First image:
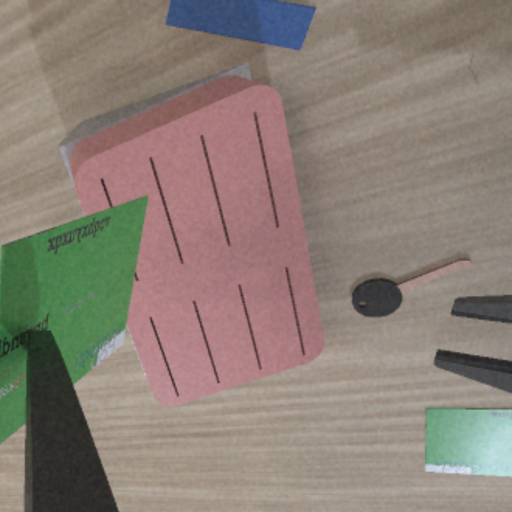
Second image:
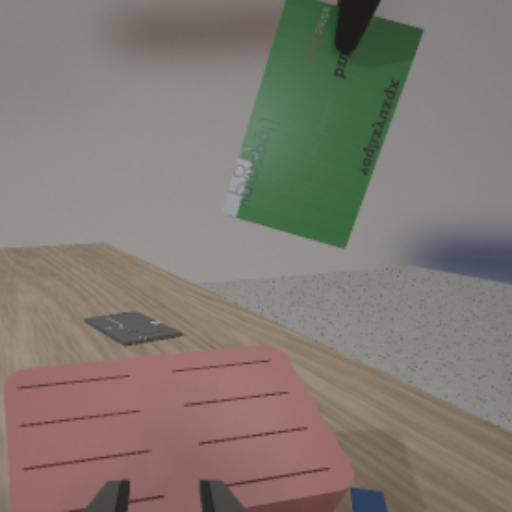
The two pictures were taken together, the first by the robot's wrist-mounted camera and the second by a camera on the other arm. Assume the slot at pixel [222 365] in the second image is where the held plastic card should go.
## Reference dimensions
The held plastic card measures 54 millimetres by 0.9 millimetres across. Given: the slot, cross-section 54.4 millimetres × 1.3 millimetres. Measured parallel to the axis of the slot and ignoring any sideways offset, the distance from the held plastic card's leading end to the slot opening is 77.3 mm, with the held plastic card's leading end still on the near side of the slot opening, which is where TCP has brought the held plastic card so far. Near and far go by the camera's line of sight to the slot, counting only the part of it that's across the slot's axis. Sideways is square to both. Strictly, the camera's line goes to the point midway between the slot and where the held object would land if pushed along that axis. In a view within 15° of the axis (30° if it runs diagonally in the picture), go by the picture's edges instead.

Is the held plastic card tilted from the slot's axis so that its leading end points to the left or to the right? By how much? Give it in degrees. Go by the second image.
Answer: 2° left

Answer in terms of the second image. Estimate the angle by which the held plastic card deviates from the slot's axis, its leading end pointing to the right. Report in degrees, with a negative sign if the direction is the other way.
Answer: -2

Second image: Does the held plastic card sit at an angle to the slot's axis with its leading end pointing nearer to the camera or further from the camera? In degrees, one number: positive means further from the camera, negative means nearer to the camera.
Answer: -32

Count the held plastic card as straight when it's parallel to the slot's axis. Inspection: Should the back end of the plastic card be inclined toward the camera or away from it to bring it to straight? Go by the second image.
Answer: The back end should be inclined 32° toward the camera.

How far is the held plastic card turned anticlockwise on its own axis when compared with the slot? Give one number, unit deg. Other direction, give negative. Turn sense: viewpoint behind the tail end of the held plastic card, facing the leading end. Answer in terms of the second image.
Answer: -26

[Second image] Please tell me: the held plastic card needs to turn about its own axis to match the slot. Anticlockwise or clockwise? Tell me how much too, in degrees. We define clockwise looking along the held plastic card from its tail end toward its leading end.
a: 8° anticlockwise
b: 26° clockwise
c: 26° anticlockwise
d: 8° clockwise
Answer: c

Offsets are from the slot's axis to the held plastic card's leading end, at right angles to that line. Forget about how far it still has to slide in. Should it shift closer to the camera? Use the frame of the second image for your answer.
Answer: Yes
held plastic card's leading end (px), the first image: [134, 274]
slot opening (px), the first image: [120, 232]
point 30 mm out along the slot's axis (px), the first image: [129, 255]
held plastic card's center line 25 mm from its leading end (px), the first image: [104, 292]
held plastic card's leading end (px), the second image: [282, 231]
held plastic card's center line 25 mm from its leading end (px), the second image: [302, 171]
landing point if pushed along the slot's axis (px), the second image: [244, 361]
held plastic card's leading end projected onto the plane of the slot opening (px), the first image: [108, 209]
